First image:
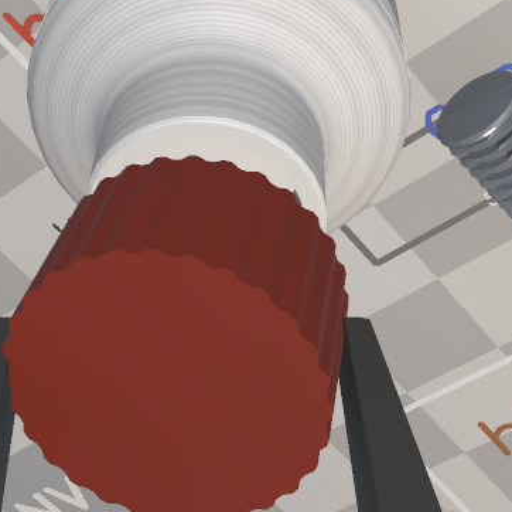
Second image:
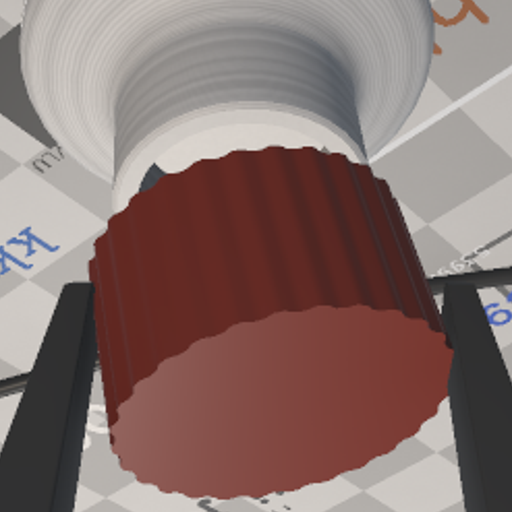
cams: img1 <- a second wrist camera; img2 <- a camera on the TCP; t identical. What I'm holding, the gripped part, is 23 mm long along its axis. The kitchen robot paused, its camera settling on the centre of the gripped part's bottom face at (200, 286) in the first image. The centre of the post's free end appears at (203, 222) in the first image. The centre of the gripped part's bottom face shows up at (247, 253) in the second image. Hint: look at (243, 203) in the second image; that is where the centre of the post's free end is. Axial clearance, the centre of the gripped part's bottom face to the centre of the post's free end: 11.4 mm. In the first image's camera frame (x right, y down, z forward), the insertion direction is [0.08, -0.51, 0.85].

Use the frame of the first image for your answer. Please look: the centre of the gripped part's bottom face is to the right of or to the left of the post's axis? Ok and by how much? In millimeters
Right, 0.4 mm
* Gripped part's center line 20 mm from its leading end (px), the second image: (281, 389)
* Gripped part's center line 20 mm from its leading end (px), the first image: (167, 379)

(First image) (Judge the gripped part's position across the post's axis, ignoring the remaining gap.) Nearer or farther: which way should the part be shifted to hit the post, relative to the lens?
Nearer

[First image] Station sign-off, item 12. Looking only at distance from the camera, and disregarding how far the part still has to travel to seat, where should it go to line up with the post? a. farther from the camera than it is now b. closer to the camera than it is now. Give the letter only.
b
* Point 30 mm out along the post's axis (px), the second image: (260, 385)
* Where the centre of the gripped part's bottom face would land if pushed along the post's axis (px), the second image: (241, 190)

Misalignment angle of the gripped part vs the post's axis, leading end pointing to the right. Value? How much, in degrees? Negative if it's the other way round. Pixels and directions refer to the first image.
8
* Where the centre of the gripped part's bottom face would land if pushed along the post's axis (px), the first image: (205, 235)
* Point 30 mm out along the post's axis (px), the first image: (187, 371)

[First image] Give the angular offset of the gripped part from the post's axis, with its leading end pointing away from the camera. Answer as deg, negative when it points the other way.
5

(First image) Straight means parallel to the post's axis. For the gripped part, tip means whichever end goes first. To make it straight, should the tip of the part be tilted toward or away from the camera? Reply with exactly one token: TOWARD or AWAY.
TOWARD
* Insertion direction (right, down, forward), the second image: [-0.08, -0.61, 0.78]
